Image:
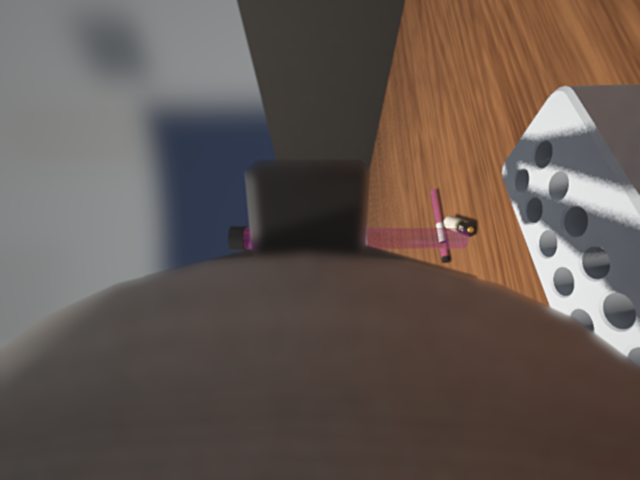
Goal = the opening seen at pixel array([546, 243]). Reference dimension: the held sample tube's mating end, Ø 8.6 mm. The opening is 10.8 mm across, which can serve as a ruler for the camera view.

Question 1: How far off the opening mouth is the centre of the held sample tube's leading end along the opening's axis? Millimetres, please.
28.9 mm
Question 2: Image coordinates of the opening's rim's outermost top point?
(545, 229)
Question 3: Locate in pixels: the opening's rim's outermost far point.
(537, 243)
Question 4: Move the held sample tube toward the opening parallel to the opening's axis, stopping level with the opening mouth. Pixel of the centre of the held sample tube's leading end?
(535, 237)
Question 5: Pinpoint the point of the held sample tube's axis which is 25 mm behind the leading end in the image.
(404, 238)
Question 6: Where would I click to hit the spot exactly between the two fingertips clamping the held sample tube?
(317, 234)
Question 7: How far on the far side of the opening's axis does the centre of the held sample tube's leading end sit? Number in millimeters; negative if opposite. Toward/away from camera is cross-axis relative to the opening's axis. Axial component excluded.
+6.5
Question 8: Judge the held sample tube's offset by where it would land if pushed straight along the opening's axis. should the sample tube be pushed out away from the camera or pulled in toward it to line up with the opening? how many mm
pulled in toward the camera, 6.5 mm
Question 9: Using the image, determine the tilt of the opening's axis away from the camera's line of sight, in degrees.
55.4
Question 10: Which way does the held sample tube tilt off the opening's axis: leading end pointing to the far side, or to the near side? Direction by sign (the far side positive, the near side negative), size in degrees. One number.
+1.2
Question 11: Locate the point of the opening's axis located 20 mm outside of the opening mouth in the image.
(494, 244)
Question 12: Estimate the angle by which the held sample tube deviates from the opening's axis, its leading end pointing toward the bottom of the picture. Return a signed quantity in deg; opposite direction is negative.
+0.8
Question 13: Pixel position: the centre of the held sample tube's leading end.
(464, 238)
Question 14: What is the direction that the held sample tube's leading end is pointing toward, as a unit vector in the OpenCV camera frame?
[1.00, 0.00, 0.00]
